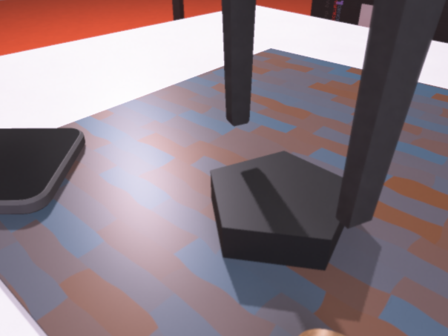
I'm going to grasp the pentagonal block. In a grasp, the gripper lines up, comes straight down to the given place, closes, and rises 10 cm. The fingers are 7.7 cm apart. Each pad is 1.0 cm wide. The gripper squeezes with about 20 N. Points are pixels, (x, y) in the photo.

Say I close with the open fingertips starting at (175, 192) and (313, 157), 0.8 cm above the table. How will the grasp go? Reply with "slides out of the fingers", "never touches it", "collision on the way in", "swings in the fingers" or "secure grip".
secure grip
